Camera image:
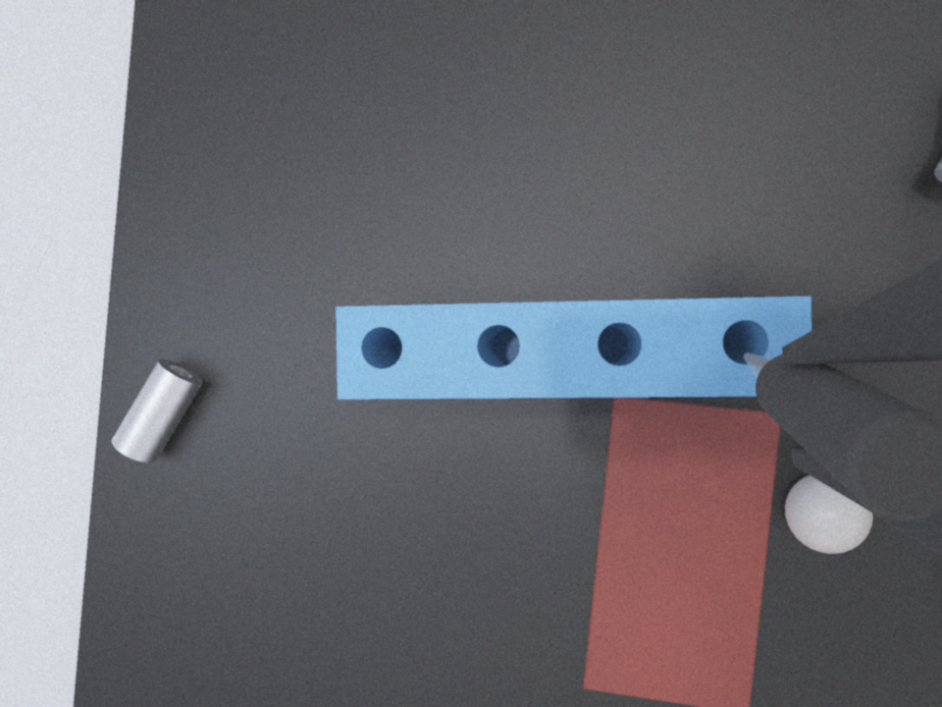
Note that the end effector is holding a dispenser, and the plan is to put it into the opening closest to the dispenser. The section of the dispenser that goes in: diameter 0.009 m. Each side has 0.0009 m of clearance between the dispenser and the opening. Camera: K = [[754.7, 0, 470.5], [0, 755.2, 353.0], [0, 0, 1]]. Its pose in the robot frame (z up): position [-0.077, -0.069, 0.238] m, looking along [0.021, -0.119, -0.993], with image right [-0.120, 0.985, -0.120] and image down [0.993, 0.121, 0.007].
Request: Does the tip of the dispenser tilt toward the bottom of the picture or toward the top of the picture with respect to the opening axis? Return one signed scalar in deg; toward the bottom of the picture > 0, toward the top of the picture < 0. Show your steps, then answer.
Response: Tip at (747, 356)
50 mm back along its center line: (802, 394)
If it were straight, that would be at (816, 359)
The difference has a component of 34.9 px toward the bottom of the picture
At about 5.68 px/mm, that's 34.9 / 5.68 = 6.1 mm
Its rear end leans asin(6.1 / 50) = 7° that way, so its tip points toward the top of the picture
Answer: -7
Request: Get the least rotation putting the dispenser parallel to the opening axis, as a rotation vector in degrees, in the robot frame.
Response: [-2, -7, 0]
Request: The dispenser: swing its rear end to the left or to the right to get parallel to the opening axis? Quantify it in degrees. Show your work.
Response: Tip at (747, 356)
50 mm back along its center line: (802, 394)
If it were straight, that would be at (816, 359)
The difference has a component of 13.5 px to the left
At about 5.94 px/mm, that's 13.5 / 5.94 = 2.3 mm
Its rear end leans asin(2.3 / 50) = 3° that way, so its tip points to the right
Answer: Right, 3 deg
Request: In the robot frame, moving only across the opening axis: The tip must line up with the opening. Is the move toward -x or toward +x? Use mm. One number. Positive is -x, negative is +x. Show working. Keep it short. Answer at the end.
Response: Move to the right ≈ -0.2 mm, along [-0.12, 0.99, 0.00]
Move toward the bottom of the picture ≈ -3.5 mm, along [0.99, 0.12, 0.00]
x: -0.2 × -0.12 + -3.5 × 0.99 = -3.4 mm
Answer: 3.4
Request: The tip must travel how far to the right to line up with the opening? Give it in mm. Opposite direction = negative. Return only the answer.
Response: -0.2
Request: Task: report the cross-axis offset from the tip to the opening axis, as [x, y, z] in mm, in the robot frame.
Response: [-3.4, -0.7, 0.0]
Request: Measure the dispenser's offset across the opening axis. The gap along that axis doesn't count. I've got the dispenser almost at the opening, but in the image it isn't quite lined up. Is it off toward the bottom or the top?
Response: bottom
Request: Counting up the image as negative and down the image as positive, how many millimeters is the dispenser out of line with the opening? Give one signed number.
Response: +3.5 mm
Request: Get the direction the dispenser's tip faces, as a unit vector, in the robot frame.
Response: [-0.13, 0.03, -0.99]
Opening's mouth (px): (745, 342)
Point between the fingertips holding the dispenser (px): (805, 403)
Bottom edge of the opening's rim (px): (745, 364)
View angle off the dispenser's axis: 13 deg
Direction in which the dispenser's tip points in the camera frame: [0.16, -0.13, 0.98]
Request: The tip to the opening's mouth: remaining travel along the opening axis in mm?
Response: Unclear from nearly end-on: probably 0 to 9 mm. A look from the side would help.
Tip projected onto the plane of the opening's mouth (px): (746, 356)
